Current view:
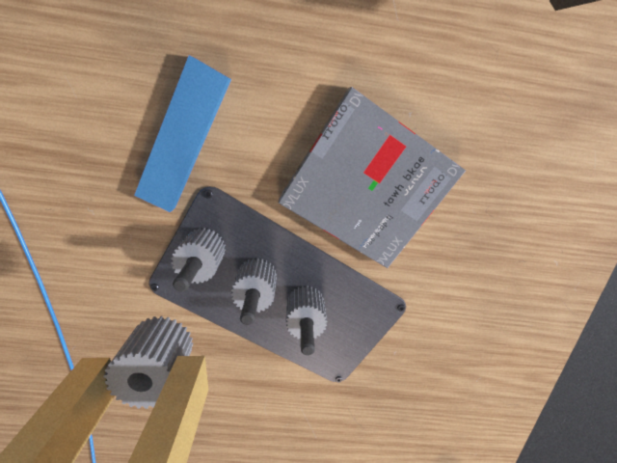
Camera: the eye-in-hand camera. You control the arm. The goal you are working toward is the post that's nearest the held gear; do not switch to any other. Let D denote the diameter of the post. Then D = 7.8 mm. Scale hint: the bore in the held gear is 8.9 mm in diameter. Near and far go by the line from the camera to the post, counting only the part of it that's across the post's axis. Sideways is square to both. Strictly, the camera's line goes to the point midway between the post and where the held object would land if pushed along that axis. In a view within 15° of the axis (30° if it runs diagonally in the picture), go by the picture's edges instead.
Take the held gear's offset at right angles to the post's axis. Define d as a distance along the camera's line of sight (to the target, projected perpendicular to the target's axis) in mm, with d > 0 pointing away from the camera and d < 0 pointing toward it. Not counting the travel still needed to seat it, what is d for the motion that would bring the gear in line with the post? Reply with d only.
-10.1
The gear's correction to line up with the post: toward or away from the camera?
Toward
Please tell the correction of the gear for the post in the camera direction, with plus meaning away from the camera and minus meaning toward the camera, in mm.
-10.1 mm
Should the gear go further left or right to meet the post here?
left
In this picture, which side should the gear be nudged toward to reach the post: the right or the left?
It should be nudged toward the left.
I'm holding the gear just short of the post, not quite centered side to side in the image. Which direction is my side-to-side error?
Rightward.
